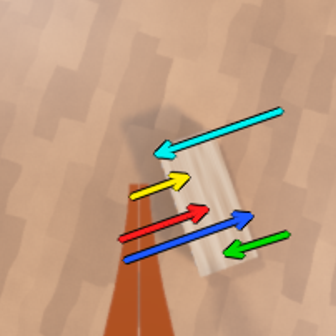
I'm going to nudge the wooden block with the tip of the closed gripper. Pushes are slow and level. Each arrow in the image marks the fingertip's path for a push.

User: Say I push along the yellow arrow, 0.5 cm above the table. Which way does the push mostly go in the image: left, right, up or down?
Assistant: right

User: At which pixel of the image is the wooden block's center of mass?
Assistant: (203, 198)

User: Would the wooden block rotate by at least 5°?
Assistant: Yes.
